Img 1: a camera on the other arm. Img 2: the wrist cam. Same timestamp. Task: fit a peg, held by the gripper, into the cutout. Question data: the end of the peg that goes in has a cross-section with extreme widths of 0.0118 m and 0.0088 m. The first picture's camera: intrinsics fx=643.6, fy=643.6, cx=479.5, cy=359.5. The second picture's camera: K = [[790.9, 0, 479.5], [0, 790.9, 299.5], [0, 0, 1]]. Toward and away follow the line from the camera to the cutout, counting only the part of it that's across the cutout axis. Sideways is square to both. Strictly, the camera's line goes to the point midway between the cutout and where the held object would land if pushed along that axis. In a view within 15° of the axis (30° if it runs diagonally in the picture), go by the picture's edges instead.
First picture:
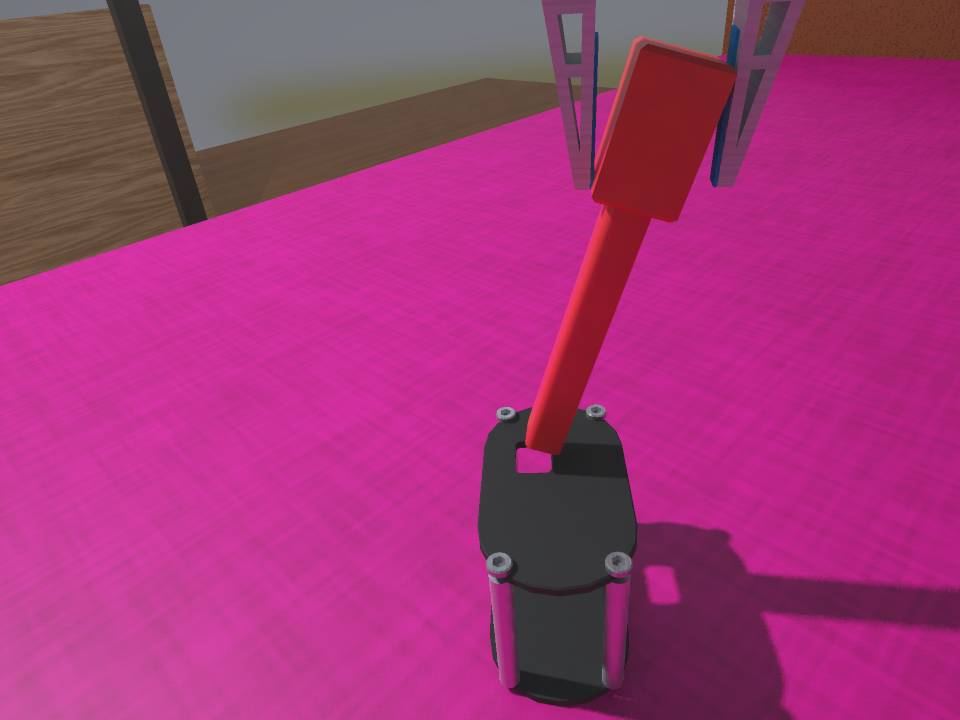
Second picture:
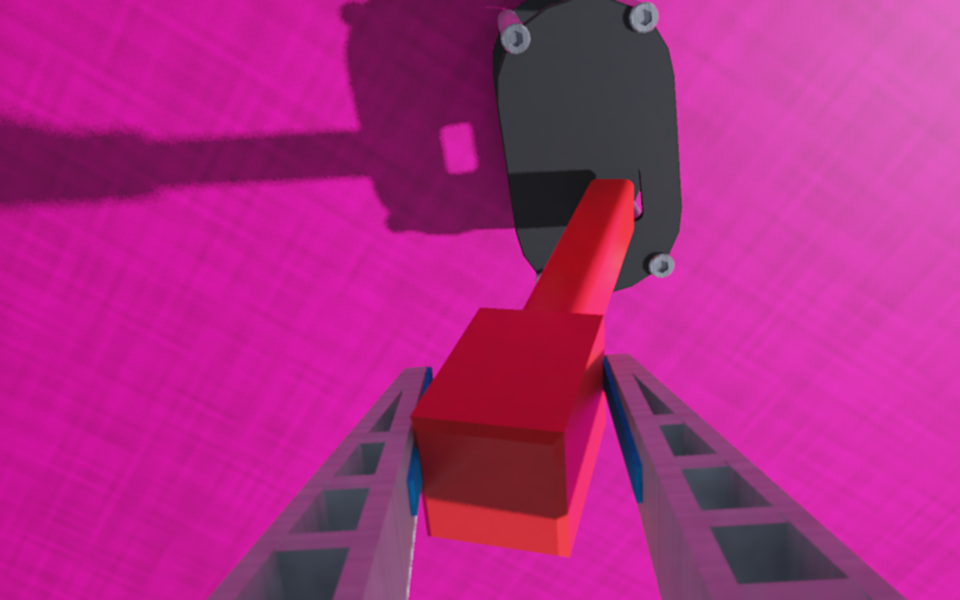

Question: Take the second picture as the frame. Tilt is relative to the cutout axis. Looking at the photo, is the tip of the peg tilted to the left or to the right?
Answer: To the right.
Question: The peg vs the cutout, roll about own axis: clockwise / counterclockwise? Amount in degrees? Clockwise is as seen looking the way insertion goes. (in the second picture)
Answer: clockwise, 5°
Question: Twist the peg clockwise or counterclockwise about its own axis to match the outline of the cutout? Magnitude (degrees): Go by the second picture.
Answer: counterclockwise, 5°
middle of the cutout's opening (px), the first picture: (533, 456)
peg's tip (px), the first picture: (543, 438)
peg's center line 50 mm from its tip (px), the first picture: (609, 256)
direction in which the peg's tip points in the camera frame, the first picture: [-0.22, 0.82, 0.53]
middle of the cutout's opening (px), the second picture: (620, 196)
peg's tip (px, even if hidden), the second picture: (611, 206)
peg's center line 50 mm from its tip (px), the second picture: (563, 320)
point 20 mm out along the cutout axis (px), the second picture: (638, 226)
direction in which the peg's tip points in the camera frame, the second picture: [0.29, -0.44, 0.85]
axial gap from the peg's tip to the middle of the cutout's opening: 5.8 mm
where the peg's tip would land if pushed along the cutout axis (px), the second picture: (607, 198)
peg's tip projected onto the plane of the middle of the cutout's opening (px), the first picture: (543, 456)
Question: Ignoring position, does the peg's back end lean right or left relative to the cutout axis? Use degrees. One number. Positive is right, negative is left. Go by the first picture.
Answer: 17
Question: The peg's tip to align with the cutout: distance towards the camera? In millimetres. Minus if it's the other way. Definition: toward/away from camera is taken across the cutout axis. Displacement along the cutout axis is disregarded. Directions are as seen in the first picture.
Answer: -0.1
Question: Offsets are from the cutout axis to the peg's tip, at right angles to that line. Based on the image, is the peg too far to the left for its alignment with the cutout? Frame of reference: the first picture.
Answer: No
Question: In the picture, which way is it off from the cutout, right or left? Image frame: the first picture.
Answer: right
